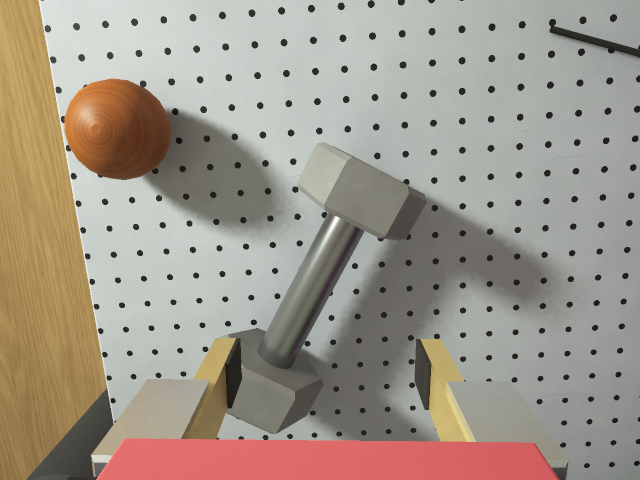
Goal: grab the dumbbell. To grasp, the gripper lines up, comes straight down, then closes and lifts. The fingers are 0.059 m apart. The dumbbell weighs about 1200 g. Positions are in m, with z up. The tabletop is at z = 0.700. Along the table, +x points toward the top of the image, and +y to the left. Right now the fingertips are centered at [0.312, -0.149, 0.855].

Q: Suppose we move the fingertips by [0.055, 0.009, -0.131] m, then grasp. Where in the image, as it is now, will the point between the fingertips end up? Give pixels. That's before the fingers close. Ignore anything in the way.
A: [312, 169]

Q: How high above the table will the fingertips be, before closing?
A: 0.025 m

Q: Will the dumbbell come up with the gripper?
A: No.

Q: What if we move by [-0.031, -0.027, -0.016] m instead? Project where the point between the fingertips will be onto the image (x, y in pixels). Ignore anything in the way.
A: [398, 415]

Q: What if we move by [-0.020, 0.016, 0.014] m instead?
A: [278, 435]

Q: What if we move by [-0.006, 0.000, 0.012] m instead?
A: [327, 394]

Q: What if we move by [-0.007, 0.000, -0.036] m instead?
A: [327, 335]

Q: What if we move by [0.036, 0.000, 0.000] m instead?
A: [328, 256]

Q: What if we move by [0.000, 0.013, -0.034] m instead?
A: [296, 321]

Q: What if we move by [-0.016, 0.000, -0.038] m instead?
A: [327, 353]
